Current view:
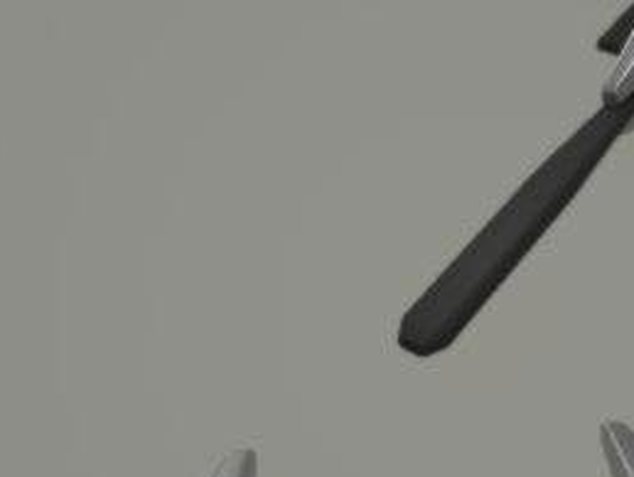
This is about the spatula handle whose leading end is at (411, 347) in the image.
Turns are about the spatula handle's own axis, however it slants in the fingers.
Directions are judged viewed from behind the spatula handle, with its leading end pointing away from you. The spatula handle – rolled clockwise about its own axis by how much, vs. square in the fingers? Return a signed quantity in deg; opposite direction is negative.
-14
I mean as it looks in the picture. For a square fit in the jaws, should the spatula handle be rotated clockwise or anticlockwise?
Anticlockwise
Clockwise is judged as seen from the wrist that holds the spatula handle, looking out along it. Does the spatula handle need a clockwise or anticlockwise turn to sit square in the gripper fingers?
Clockwise
